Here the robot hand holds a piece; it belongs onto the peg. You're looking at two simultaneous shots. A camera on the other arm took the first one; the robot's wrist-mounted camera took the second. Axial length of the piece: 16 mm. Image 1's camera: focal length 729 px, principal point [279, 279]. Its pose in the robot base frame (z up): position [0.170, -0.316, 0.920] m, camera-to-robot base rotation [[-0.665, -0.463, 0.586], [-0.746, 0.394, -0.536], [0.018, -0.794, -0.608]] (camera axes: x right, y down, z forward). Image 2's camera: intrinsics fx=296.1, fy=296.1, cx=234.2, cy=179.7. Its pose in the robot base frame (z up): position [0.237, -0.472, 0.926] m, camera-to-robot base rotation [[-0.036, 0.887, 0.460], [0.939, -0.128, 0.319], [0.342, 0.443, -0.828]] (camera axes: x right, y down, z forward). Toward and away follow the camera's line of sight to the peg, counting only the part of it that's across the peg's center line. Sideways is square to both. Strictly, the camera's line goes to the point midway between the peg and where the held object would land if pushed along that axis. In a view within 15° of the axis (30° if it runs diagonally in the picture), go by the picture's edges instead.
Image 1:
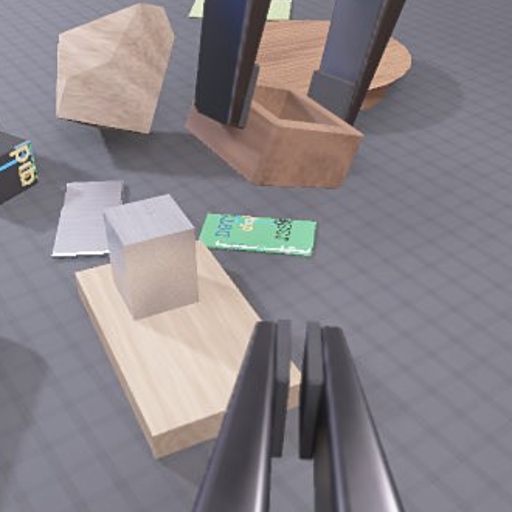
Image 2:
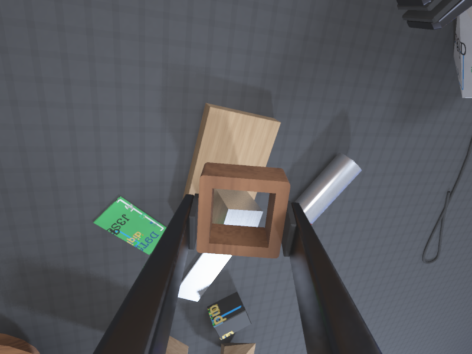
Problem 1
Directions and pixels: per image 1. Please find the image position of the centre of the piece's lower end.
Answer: [263, 158]

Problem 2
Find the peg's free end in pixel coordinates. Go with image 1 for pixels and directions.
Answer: [147, 218]

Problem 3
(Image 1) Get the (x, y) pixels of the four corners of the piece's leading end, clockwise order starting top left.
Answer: [182, 126], [271, 135], [342, 189], [253, 186]

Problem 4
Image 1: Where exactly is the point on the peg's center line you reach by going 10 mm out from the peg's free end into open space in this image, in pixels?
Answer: [144, 191]

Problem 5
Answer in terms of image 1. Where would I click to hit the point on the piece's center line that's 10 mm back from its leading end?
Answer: [276, 123]

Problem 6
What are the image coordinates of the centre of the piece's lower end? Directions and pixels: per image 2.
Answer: [240, 201]

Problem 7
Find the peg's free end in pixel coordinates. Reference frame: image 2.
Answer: [240, 226]

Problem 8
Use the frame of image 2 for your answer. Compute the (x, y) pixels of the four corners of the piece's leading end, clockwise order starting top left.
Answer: [204, 161], [284, 168], [274, 237], [200, 231]

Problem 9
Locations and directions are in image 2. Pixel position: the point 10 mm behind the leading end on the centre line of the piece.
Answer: [241, 212]

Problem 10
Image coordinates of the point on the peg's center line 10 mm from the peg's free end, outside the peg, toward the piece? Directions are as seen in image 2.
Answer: [247, 236]

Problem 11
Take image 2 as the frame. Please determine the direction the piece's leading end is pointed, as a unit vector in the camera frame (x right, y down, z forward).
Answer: [0.01, -0.36, 0.93]

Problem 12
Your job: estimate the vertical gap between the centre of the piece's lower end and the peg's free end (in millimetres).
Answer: 32.6

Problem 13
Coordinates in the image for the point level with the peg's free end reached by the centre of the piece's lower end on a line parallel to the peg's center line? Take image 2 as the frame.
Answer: [218, 169]

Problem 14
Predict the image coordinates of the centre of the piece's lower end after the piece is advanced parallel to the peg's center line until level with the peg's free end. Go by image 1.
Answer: [262, 256]

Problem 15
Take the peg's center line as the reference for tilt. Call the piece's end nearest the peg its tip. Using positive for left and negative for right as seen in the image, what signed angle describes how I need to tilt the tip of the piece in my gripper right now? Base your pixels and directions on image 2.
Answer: 14°

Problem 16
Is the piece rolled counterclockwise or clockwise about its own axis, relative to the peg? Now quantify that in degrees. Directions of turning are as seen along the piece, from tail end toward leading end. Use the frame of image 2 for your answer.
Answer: 11° counterclockwise

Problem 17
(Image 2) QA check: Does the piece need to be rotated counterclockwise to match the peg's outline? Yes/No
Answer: No

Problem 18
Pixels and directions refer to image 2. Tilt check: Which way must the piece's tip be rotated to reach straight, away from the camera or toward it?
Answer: The tip must be rotated 16° toward the camera.

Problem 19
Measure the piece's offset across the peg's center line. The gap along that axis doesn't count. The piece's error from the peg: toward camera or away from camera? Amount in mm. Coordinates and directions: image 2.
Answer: Toward camera, 41.3 mm.

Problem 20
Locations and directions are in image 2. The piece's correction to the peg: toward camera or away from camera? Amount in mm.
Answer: Away from camera, 41.3 mm.
